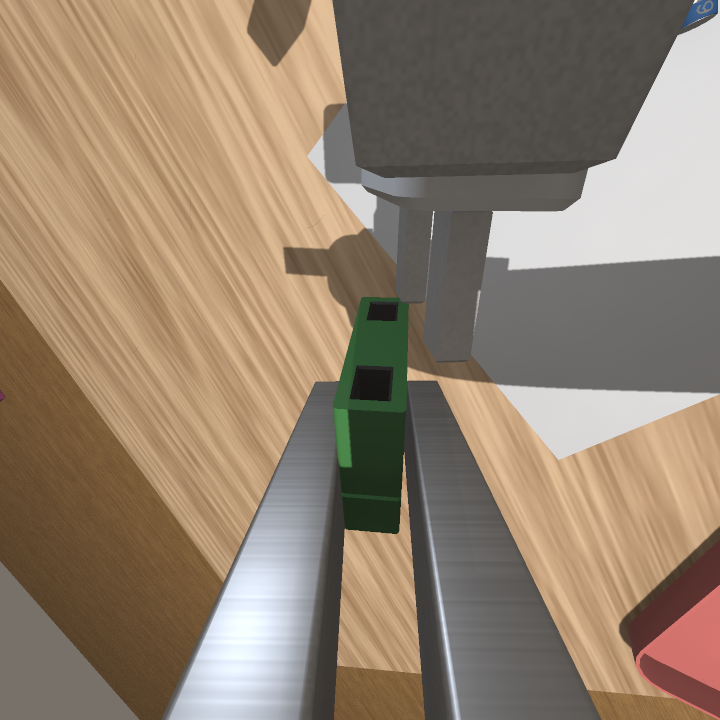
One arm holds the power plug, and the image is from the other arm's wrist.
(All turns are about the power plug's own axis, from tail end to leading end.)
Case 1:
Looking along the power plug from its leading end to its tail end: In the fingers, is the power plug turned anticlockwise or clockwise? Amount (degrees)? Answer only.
Clockwise, 10.9 degrees
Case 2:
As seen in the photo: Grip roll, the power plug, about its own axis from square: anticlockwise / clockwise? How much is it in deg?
Anticlockwise, 10.9 degrees
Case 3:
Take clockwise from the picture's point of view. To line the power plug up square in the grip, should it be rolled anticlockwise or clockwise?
Clockwise
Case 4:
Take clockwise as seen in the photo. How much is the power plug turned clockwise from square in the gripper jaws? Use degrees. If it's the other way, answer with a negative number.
-10.9
